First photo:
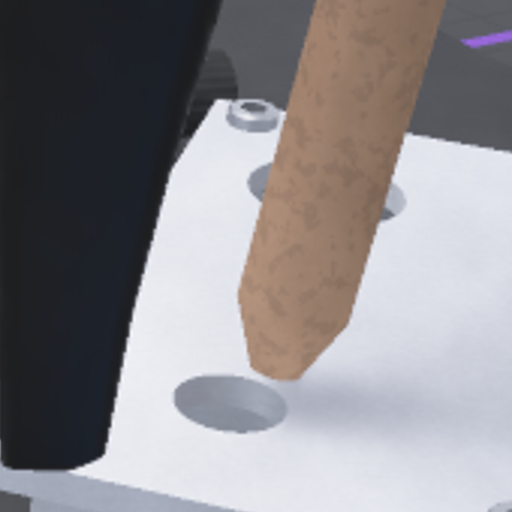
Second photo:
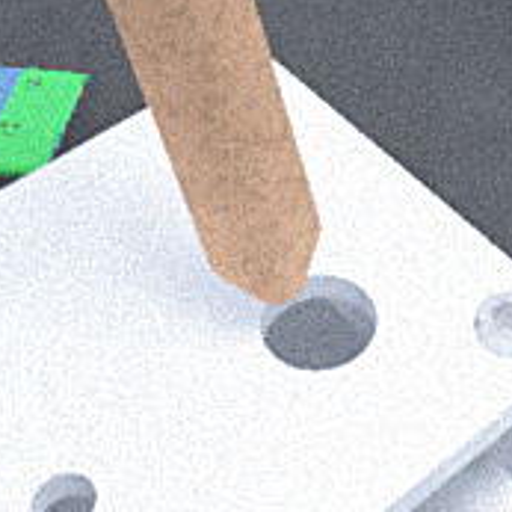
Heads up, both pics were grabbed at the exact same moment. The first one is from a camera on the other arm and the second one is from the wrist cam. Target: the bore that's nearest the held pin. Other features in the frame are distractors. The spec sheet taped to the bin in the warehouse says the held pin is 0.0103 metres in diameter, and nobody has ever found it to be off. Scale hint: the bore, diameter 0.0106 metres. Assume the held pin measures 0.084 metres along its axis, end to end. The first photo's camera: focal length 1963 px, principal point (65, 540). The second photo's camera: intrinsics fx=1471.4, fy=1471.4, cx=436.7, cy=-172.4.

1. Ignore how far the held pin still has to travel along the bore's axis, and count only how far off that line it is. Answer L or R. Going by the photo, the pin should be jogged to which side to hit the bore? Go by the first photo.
L

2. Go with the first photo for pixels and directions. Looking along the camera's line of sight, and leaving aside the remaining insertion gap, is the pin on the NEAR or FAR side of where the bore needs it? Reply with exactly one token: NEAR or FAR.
FAR

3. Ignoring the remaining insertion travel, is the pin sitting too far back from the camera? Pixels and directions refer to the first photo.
Yes.

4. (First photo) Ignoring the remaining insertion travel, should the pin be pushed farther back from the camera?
No.

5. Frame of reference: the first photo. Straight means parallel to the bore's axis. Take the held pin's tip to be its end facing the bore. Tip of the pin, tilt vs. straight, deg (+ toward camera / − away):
6.8°

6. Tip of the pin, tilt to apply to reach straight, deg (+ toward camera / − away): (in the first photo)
-6.8°

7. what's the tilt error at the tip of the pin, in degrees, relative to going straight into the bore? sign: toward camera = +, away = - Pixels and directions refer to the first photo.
+6.8°

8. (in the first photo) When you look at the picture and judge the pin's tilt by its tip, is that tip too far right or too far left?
The tip is too far left.

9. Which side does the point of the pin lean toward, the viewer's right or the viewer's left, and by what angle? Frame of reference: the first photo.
The viewer's left, 6.4°
